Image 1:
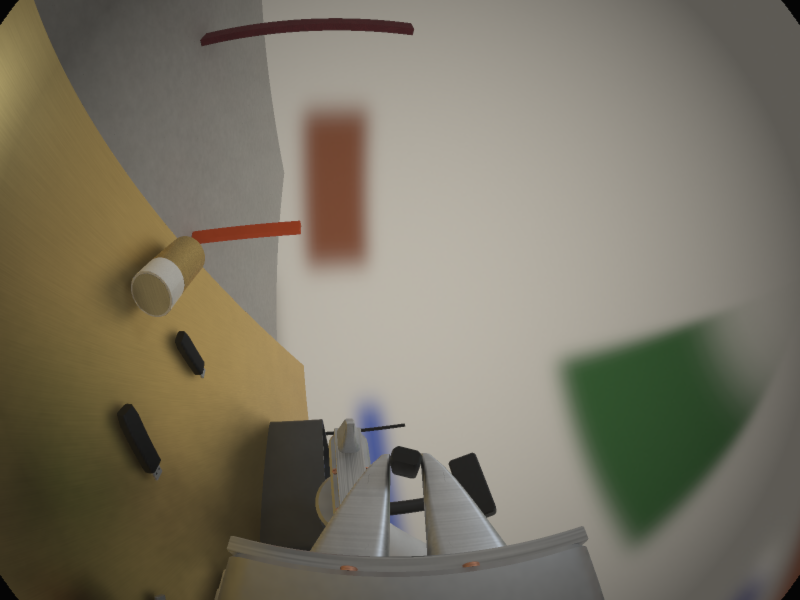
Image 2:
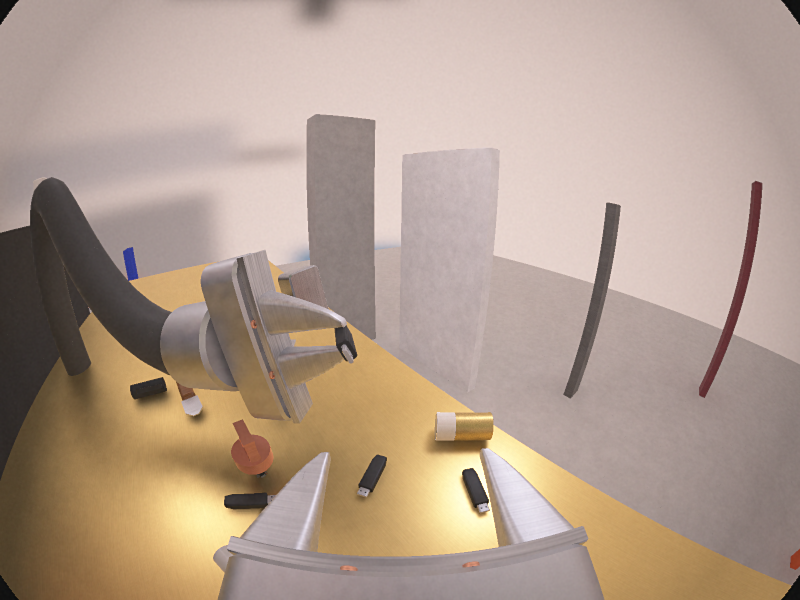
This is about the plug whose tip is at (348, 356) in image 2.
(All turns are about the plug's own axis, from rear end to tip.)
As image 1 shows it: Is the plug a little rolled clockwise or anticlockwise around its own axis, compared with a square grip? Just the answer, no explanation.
clockwise
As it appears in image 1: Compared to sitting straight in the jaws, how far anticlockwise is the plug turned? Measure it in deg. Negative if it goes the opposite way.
-16
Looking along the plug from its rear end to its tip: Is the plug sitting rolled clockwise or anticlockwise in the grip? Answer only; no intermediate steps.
clockwise
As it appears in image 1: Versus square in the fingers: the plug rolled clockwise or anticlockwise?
clockwise
